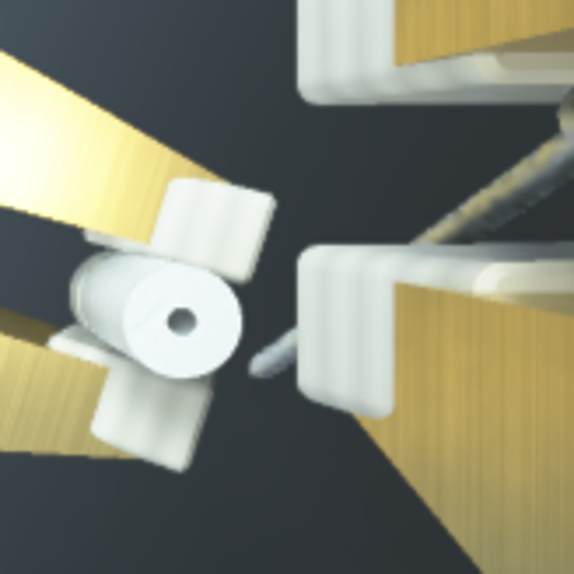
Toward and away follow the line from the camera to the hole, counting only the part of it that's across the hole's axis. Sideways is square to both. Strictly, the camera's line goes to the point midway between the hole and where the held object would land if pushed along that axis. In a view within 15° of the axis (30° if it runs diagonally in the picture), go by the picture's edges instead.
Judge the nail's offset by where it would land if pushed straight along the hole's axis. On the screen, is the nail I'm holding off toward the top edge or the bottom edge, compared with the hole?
bottom
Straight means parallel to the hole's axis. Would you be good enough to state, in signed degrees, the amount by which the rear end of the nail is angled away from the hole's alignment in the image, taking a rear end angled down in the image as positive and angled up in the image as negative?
-20°
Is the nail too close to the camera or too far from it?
Too far
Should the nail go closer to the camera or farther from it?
Closer
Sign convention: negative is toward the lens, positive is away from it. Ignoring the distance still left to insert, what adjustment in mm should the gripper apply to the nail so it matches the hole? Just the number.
-5
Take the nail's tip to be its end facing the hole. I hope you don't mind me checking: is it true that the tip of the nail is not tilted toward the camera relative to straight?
Yes
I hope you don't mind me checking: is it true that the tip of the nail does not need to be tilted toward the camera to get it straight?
No
